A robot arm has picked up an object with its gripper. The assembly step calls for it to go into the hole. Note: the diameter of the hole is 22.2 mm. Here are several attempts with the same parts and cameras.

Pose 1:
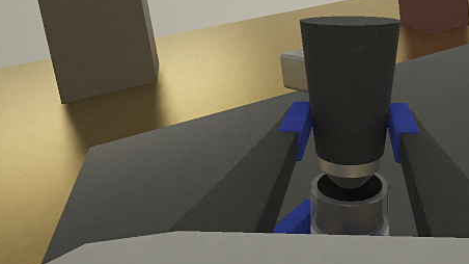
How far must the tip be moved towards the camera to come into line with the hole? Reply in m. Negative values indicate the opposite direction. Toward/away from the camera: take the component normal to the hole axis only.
0.000
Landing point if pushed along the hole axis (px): (349, 183)

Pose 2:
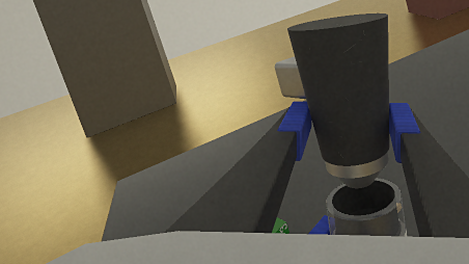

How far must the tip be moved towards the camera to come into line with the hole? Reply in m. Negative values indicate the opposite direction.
-0.003
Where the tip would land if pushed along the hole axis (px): (362, 201)

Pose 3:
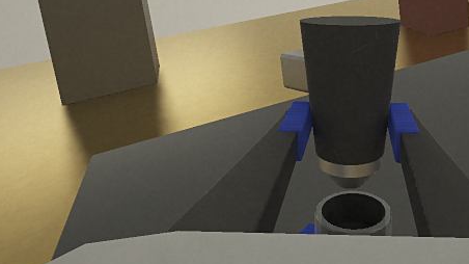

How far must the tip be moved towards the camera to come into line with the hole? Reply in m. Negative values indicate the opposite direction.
-0.003
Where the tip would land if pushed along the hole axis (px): (349, 214)

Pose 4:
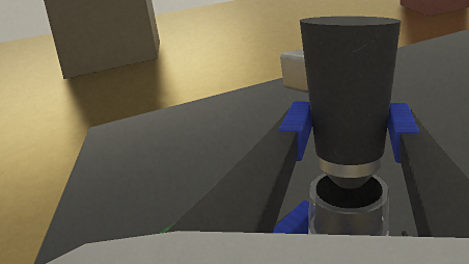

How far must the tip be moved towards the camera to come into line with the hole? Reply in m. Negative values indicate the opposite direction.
0.003
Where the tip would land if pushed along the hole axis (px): (349, 182)

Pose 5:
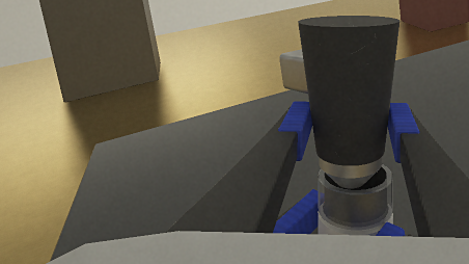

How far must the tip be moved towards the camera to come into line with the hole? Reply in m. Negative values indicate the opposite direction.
-0.006
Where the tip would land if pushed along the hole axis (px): (350, 181)

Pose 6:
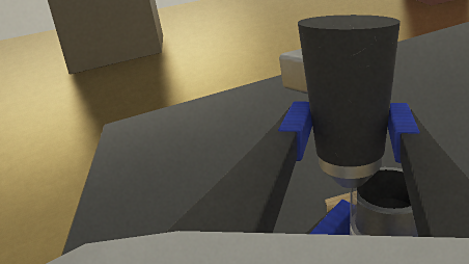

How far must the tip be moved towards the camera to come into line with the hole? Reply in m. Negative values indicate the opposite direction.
0.003
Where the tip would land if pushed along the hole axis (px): (350, 181)

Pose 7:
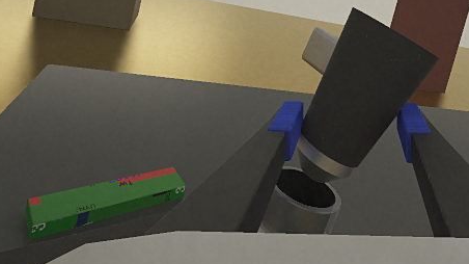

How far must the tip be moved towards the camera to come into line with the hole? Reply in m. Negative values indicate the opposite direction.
0.002
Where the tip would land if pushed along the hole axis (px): (308, 186)

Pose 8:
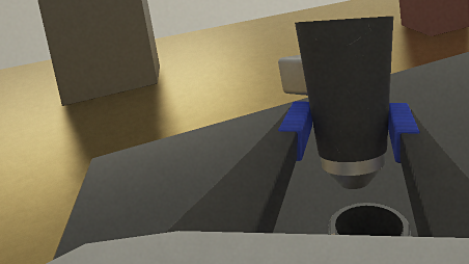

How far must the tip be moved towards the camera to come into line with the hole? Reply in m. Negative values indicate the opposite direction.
0.003
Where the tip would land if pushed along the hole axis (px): (354, 218)
